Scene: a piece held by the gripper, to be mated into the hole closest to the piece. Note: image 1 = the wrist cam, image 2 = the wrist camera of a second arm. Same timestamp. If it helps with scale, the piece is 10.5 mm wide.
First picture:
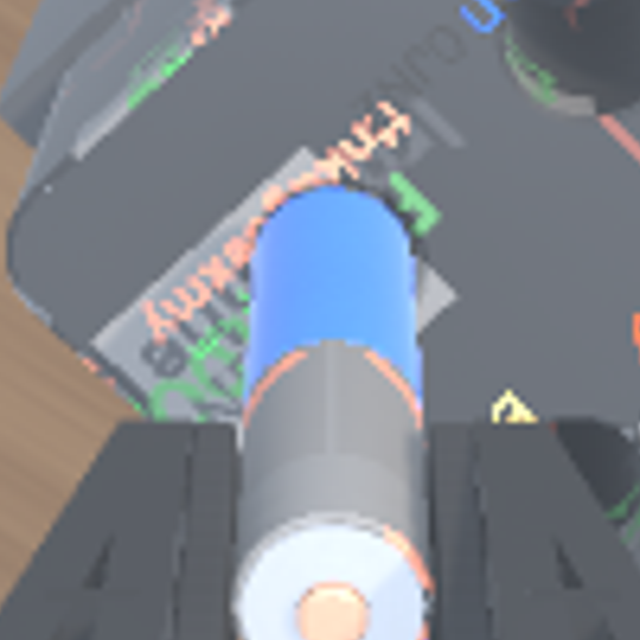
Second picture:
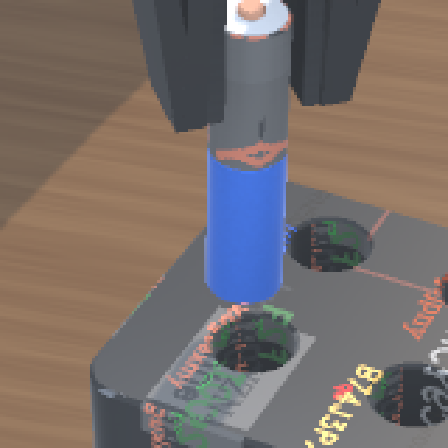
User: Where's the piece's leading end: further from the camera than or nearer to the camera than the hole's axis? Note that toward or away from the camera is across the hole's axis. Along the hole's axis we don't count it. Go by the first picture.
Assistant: nearer
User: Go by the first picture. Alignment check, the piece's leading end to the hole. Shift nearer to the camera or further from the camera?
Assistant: further
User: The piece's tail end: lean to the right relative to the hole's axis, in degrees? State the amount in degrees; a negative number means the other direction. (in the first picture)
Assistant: 2
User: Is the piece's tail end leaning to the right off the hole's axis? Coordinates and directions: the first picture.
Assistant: yes
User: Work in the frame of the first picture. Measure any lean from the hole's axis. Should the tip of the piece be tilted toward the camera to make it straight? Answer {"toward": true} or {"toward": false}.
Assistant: {"toward": false}
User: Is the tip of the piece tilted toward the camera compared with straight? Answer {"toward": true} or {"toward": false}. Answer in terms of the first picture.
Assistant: {"toward": true}
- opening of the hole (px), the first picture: (335, 266)
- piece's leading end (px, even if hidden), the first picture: (332, 260)
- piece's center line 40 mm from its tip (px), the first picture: (332, 569)
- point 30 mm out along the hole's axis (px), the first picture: (322, 460)
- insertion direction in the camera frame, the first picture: [0.03, -0.23, 0.97]
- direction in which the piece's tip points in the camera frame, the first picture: [0.00, -0.26, 0.97]
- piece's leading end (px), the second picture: (244, 280)
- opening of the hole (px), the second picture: (253, 342)
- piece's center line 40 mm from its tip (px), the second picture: (250, 40)
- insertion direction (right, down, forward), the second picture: [0.01, 0.79, 0.61]
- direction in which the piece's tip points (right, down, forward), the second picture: [-0.03, 0.78, 0.63]
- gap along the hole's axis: 8.0 mm
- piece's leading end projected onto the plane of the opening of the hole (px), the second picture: (244, 325)
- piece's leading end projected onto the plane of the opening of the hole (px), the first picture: (335, 215)
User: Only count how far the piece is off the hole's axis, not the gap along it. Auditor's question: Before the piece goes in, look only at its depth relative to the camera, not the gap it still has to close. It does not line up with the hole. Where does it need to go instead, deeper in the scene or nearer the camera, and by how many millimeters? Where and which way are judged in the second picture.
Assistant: Nearer the camera, 3.6 mm
